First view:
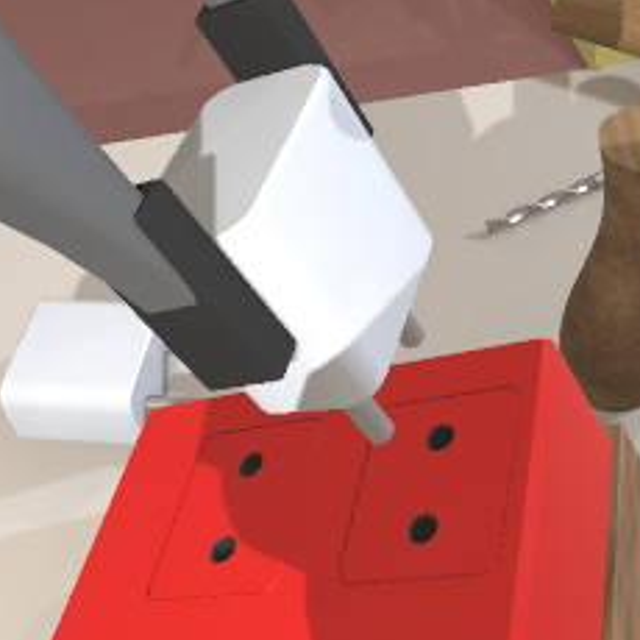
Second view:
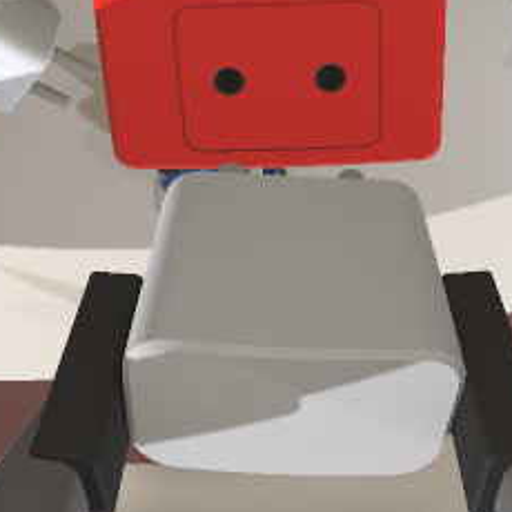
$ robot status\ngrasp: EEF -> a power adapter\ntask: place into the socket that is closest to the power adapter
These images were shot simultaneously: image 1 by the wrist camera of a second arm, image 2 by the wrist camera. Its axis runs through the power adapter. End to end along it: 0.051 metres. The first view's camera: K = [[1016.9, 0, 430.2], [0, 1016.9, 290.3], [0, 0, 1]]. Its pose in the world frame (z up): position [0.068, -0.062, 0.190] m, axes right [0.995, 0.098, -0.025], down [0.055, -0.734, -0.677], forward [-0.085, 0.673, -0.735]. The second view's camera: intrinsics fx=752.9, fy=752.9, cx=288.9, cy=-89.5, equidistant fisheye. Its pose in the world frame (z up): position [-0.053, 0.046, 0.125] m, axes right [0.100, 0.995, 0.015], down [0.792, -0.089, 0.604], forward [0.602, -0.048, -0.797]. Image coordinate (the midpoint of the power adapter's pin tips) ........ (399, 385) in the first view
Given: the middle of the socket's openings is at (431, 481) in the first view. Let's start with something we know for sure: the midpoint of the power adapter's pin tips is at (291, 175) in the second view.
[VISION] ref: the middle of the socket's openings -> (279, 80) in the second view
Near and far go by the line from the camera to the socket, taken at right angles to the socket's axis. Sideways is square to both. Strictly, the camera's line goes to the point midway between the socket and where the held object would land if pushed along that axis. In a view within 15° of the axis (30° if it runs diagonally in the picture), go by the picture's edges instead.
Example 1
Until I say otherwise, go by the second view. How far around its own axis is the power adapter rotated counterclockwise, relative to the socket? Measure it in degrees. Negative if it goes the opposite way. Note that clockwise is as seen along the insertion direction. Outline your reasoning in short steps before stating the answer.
Across its tip, its midline runs from (218, 171) to (362, 178)
Matched to the socket, that would run from (219, 177) to (363, 172)
So it's rolled about 6° clockwise
Answer: -6
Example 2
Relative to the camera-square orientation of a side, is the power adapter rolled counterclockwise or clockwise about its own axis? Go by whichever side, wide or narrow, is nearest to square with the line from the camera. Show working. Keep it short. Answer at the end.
Across its tip, its midline runs from (218, 171) to (362, 178)
Square to the camera, that would run from (219, 175) to (363, 174)
So it's rolled about 4° clockwise
Answer: clockwise
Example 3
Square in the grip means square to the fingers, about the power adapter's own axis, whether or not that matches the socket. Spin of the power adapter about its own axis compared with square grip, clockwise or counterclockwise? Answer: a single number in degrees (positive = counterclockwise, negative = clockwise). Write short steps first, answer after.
Across its tip, its midline runs from (218, 171) to (362, 178)
Square in the fingers, that would run from (219, 175) to (363, 174)
So it's rolled about 4° clockwise
Answer: -4
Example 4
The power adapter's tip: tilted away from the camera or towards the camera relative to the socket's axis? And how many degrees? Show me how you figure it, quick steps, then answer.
Tip at (291, 175)
50 mm back along its center line: (291, 417)
If it were straight, that would be at (291, 417)
The difference has a component of 0.0 px towards the camera
At about 5.53 px/mm, that's 0.0 / 5.53 = 0.0 mm
Its rear end leans asin(0.0 / 50) = 0° that way
Answer: 0 deg
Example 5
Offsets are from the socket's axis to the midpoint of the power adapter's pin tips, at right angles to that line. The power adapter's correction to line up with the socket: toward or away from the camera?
Toward
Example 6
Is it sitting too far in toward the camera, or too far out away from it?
Too far out away from it
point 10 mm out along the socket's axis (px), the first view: (406, 449)
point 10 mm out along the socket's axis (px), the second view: (278, 104)
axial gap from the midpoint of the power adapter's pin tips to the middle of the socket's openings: 24.3 mm
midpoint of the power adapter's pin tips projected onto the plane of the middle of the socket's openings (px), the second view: (291, 106)
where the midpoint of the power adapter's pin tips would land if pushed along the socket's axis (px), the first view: (462, 468)
